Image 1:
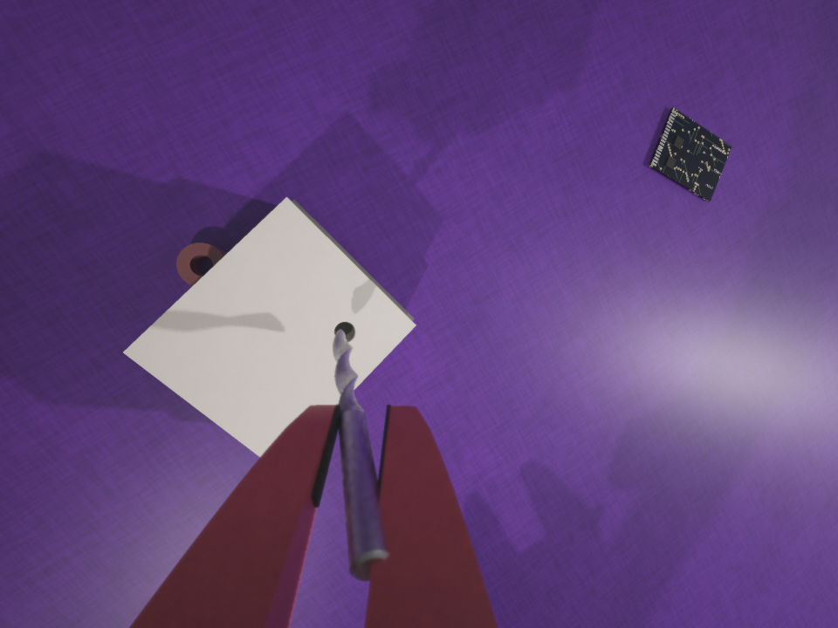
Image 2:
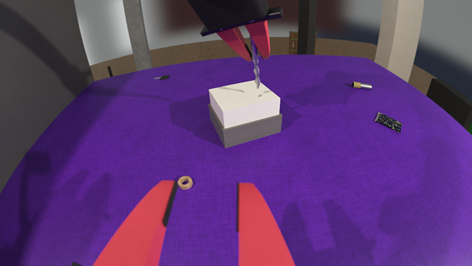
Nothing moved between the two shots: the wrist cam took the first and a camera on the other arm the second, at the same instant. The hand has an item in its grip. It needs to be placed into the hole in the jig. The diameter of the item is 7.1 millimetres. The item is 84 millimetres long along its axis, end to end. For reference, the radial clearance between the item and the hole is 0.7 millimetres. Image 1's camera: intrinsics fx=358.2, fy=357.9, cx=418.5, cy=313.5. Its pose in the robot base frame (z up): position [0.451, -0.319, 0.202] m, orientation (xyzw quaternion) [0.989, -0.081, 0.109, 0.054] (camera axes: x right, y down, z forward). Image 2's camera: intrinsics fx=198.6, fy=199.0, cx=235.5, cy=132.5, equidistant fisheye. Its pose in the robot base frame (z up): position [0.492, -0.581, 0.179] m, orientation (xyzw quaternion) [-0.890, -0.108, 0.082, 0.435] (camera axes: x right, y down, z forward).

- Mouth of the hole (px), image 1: (344, 332)
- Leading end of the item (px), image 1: (341, 337)
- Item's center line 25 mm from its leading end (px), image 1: (346, 374)
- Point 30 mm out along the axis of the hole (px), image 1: (346, 345)
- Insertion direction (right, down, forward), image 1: [-0.22, -0.09, 0.97]
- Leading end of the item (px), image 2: (257, 87)
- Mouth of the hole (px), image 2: (259, 95)
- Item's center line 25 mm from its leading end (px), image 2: (256, 72)
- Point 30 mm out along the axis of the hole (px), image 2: (259, 74)
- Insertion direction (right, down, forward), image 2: [0.05, 0.79, 0.61]
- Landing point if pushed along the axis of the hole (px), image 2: (257, 95)
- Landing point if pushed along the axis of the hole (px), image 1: (340, 333)
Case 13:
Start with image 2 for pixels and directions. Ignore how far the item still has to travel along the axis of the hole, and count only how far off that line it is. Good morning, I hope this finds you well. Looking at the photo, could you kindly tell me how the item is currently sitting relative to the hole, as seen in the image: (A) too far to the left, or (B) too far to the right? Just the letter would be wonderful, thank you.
A
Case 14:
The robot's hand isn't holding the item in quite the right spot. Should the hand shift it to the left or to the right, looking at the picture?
It should shift it to the right.
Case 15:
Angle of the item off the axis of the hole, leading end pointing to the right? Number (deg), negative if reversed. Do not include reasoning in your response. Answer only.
4
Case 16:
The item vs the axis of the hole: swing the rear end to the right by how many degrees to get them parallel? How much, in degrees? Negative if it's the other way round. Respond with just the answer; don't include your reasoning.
4
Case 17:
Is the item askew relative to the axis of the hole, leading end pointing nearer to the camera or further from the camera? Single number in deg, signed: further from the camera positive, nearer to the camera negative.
18
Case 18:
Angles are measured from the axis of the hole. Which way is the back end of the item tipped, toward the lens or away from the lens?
Toward the lens
